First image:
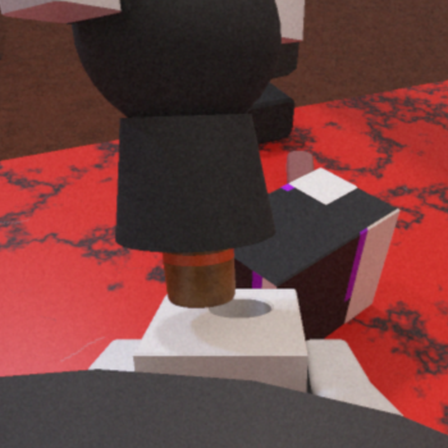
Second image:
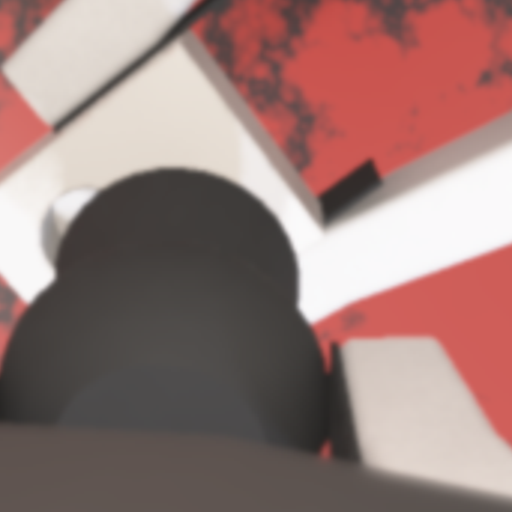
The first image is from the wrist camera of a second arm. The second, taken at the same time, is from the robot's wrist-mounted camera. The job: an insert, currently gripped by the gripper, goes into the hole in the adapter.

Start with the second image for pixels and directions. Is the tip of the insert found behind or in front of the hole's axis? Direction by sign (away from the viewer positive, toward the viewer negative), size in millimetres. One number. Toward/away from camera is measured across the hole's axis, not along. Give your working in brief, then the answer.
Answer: The second image: tip at [181, 252], hole at [92, 241]
The first image: tip at [202, 297], hole at [240, 306]
Let g be the gap along the axis, d the offset away from the second image's camera, and s the offset to the right in the second image
s ≈ 11.5 mm
In the second image it looks -3.1 mm out along the axis: 0.34 g + 0.93 d - 0.1 s = -3.1
In the first image it looks 1.9 mm out along the axis: 0.95 g + 0.27 d - 0.18 s = 1.9
Solving: g = 5.3 mm, d = -4.0 mm
So: -4.0
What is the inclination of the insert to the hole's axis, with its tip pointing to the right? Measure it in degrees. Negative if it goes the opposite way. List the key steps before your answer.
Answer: Tip at [181, 252]
30 mm back along its center line: [171, 348]
If it were straight, that would be at [165, 343]
The difference has a component of 7.1 px to the right
At about 9.41 px/mm, that's 7.1 / 9.41 = 0.8 mm
Its rear end leans asin(0.8 / 30) = 2° that way, so its tip points to the left
So: -2
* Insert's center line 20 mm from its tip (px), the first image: [192, 191]
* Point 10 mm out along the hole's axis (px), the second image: [82, 266]
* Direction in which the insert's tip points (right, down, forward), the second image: [-0.04, -0.48, 0.87]
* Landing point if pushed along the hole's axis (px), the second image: [184, 239]
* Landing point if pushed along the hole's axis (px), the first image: [203, 322]
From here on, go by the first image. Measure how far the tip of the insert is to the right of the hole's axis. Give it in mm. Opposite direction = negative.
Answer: -7.9
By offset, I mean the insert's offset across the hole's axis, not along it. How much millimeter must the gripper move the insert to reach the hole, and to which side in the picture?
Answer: 7.9 mm to the right
